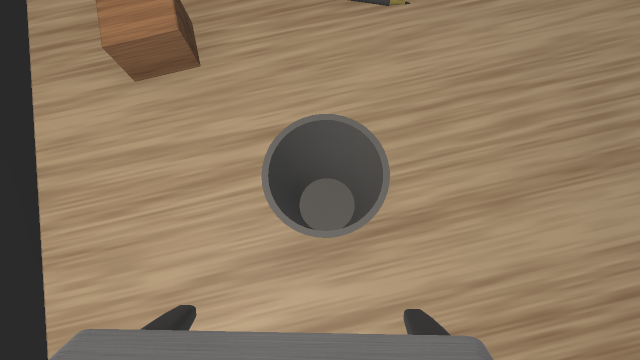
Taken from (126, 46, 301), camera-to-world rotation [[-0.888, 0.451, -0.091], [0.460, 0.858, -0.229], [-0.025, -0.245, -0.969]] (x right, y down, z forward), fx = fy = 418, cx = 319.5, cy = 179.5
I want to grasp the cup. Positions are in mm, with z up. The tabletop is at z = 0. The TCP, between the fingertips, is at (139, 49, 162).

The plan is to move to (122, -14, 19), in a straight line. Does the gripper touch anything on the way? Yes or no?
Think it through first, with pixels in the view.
Path of the gripper's tip: (299, 313) to (295, 202)
Height above the table: 162 mm to 19 mm
After 92 mm, a finger hits the cup at (359, 226).
Answer: Yes

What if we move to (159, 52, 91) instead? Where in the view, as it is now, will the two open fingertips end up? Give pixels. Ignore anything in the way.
(206, 329) and (344, 331)
